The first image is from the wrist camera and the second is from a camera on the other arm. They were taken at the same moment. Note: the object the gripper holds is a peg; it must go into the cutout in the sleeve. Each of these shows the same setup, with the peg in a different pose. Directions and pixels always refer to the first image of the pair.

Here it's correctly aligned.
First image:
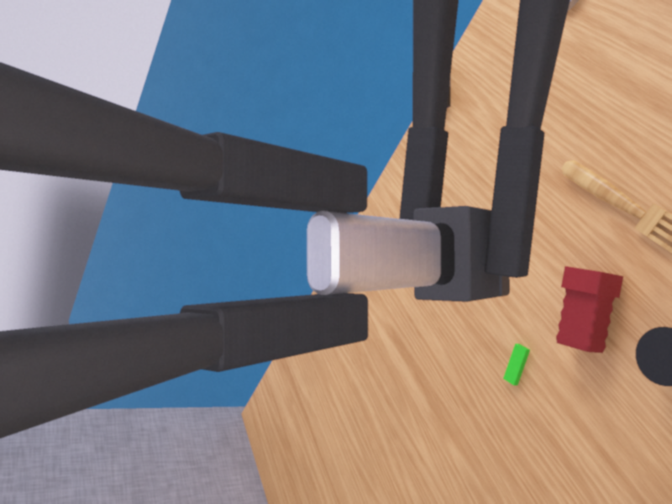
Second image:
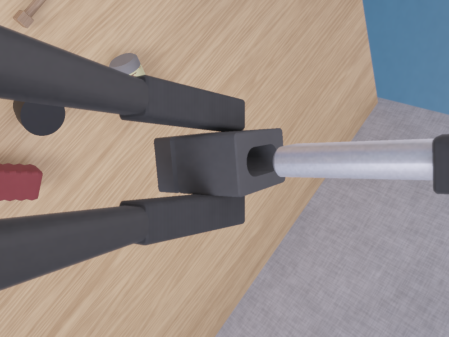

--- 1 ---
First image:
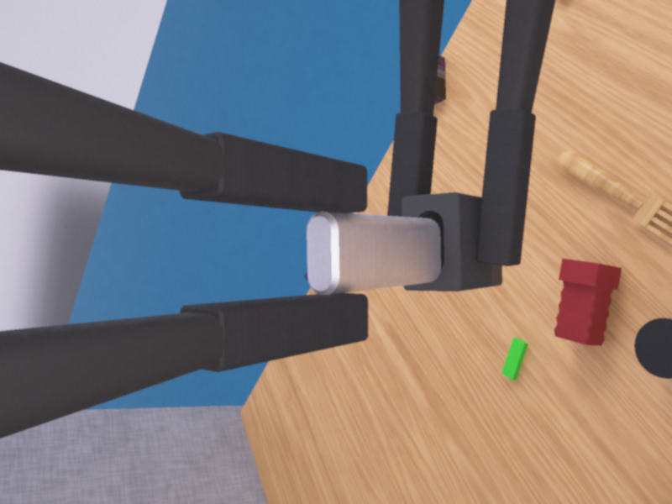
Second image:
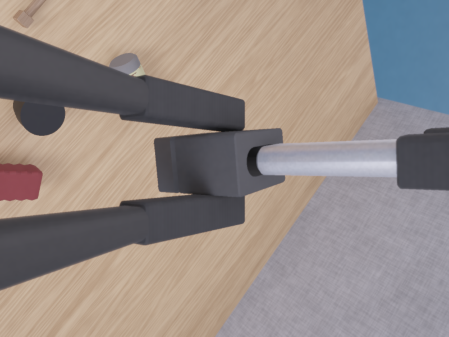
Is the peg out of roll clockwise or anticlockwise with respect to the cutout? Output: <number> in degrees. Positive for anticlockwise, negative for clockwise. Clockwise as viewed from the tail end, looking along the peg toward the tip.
0
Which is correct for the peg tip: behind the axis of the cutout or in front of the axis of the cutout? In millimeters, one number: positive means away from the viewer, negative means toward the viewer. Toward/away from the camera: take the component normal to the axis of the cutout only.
-0.1
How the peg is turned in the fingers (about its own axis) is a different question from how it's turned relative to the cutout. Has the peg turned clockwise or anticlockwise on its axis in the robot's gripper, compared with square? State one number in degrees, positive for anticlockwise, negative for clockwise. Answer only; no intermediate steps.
0
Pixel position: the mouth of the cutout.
[429, 242]
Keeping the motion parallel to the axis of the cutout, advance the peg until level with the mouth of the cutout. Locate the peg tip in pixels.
[430, 250]
